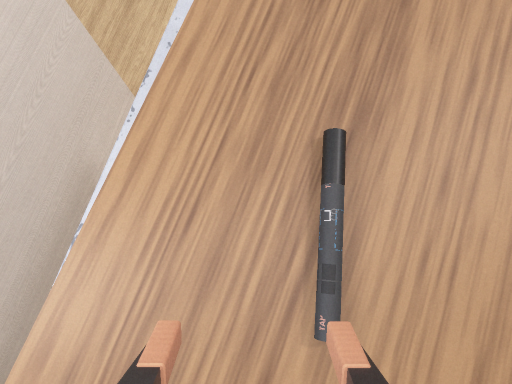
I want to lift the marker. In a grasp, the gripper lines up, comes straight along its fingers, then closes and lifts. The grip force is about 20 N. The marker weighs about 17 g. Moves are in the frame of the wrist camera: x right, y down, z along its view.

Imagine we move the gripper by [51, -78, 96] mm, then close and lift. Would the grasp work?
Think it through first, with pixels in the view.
Open fingertips: [293, 149] and [373, 149]
Their height above the table: 27 mm
Way in: clear.
Between the pads: nothing. They close 11 mm short of it.
Answer: No.

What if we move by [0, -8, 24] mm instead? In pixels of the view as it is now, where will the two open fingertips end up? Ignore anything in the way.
[194, 288] and [314, 289]

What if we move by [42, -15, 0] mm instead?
[299, 289] and [444, 290]
